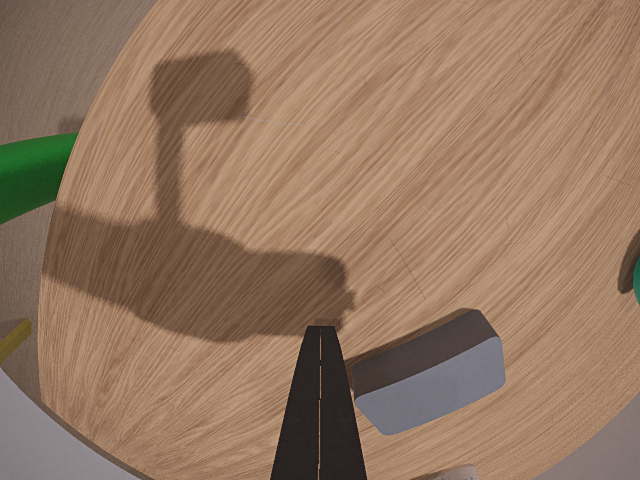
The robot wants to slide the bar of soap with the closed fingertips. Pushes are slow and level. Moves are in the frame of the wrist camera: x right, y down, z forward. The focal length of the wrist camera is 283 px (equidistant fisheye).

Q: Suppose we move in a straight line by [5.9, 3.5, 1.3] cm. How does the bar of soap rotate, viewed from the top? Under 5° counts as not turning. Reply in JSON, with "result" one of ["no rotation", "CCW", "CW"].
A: {"result": "no rotation"}

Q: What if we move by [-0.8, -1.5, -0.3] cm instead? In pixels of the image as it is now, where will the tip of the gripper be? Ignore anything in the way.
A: [304, 305]
